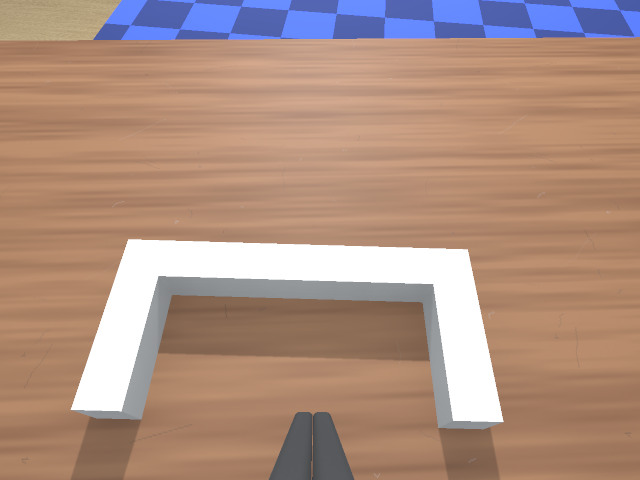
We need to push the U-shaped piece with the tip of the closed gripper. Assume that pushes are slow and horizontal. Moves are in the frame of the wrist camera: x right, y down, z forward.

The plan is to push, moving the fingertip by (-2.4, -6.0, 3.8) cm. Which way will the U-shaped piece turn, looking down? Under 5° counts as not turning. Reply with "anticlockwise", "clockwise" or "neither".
clockwise

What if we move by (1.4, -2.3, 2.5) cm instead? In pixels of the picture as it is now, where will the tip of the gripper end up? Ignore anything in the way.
(351, 329)
